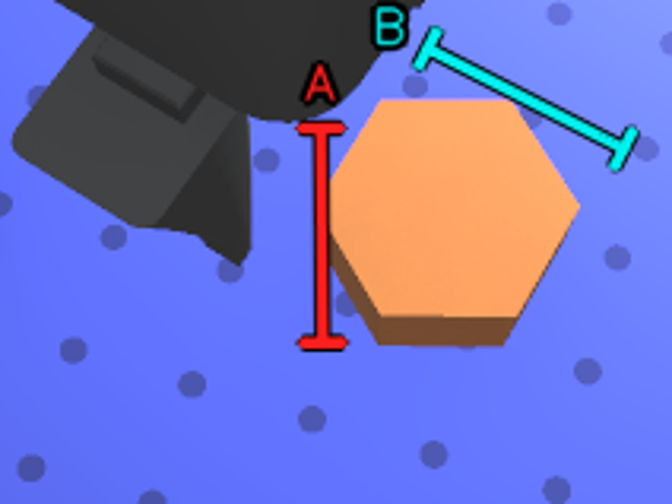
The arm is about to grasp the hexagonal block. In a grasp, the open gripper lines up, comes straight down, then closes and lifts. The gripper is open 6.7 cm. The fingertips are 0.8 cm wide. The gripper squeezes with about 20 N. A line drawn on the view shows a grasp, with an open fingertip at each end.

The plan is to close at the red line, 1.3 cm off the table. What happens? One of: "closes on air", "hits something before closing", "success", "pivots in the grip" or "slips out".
slips out
